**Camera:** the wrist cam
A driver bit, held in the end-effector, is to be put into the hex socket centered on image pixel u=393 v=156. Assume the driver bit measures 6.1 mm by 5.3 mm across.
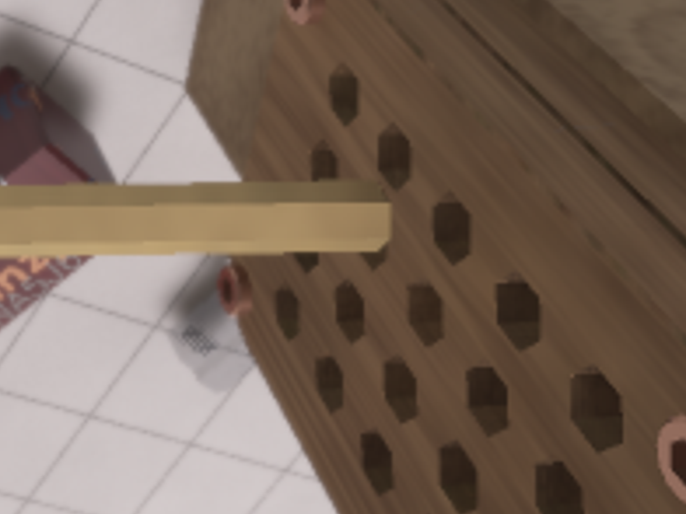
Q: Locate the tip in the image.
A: [380, 215]
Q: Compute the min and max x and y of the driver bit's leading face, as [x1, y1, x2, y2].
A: [367, 181, 394, 249]
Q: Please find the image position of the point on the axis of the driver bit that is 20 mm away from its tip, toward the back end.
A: [153, 218]
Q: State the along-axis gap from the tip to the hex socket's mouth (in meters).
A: 0.0048
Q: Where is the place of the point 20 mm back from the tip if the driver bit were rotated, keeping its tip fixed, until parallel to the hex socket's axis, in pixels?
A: [160, 226]
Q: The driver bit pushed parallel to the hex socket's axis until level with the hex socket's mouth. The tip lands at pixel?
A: [432, 212]
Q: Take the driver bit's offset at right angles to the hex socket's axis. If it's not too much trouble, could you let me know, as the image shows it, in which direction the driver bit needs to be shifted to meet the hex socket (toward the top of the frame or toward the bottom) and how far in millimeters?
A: Toward the top of the frame, 5.1 mm
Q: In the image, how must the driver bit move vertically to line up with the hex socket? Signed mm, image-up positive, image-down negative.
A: +5.1 mm
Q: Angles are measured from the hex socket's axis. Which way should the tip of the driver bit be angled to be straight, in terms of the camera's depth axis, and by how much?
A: Away from the camera, 5°
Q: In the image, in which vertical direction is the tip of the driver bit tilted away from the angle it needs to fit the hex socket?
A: Down
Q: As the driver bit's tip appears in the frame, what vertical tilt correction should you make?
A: Tip tilted up
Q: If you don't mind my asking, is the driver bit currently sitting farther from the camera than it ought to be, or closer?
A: closer
